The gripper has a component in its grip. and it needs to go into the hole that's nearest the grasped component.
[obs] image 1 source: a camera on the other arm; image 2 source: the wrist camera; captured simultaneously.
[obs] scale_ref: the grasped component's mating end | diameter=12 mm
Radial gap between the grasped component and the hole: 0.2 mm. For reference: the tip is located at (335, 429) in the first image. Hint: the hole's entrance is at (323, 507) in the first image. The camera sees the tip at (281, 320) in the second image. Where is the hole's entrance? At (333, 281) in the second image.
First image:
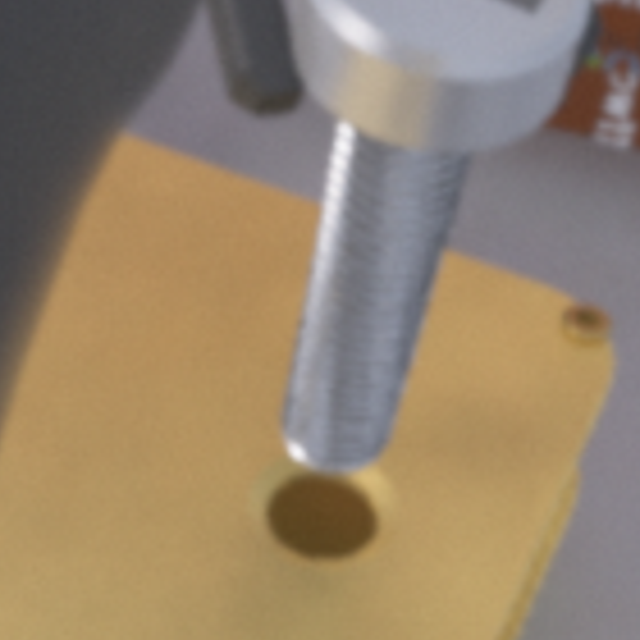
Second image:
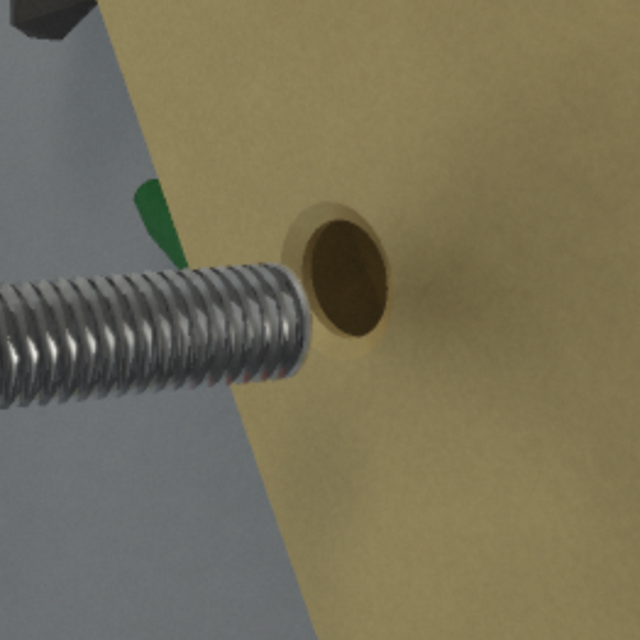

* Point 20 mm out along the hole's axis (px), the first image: (342, 381)
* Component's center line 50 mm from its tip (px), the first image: (415, 101)
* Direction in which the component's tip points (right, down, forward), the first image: [-0.15, 0.62, 0.77]
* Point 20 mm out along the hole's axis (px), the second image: (174, 310)
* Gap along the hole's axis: 9 mm
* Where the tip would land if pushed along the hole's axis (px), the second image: (350, 307)
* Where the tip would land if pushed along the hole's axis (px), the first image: (327, 483)
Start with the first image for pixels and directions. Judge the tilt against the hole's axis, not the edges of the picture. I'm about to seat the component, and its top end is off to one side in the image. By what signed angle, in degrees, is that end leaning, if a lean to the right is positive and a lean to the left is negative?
3°
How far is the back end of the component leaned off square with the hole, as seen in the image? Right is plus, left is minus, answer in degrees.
3°
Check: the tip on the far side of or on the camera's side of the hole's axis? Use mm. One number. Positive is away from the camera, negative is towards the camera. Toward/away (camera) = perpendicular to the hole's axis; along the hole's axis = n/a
3
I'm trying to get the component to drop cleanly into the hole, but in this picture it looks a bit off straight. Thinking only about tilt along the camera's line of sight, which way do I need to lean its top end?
Away from the camera
